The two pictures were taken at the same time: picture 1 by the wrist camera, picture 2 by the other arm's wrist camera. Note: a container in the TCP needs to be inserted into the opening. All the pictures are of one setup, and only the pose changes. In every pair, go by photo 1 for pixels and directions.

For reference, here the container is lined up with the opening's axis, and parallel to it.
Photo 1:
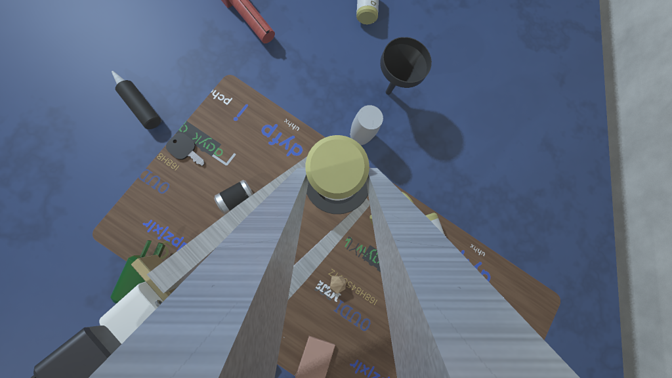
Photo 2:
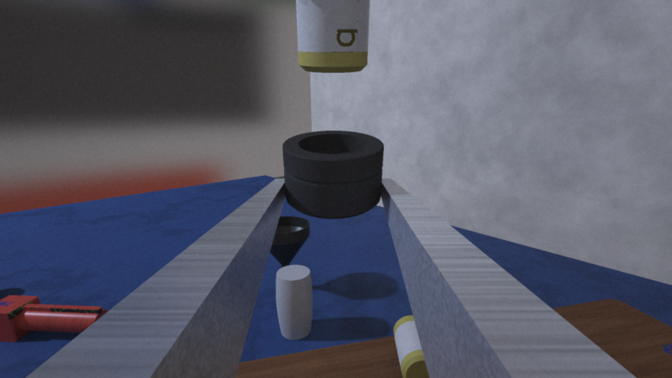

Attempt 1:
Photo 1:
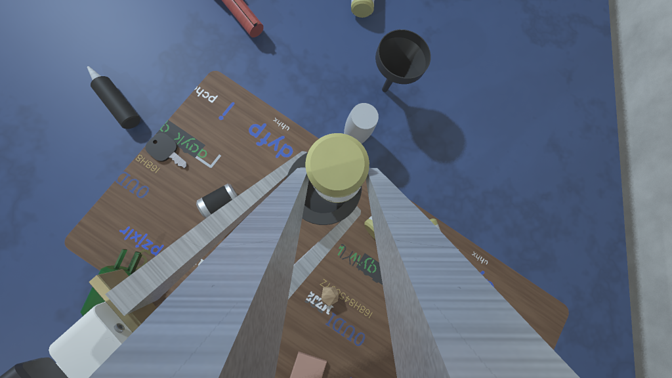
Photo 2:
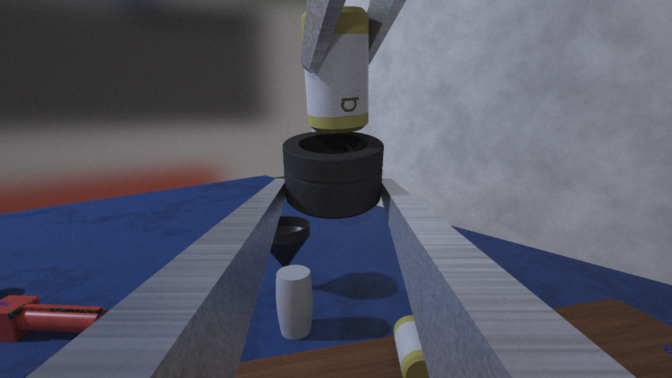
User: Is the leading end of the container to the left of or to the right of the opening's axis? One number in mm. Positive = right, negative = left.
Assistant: 7
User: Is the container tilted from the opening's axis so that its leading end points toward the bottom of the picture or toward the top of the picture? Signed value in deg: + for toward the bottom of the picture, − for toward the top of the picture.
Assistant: 3
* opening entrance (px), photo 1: (323, 186)

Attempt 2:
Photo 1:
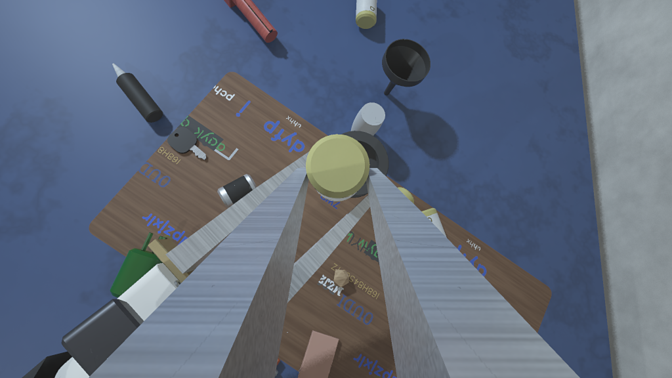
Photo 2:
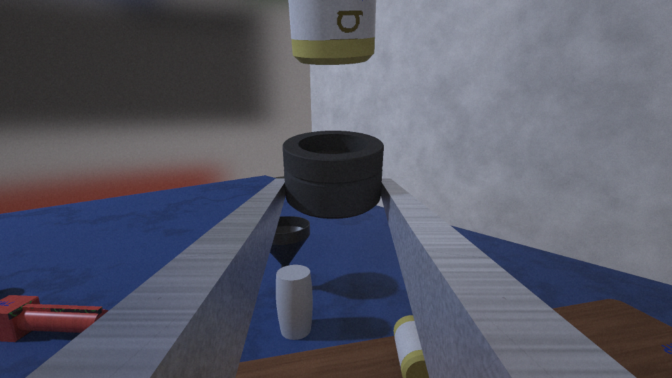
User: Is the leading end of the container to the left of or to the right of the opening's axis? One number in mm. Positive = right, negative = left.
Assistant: -14
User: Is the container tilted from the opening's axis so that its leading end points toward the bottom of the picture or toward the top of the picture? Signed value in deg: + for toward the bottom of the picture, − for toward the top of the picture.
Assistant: -1
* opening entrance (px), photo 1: (356, 162)
